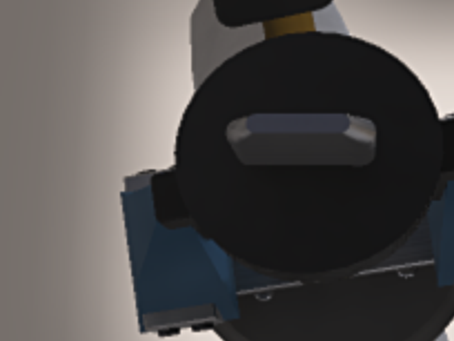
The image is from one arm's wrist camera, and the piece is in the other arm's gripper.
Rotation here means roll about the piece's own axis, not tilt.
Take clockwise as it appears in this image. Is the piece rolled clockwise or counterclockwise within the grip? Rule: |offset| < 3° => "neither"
Clockwise
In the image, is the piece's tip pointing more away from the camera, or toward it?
Toward
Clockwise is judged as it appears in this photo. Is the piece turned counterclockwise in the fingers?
No
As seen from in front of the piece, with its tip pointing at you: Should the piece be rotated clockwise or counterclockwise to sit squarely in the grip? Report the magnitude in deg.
Counterclockwise, 10.8°
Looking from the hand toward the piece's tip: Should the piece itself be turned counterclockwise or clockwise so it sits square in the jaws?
Clockwise
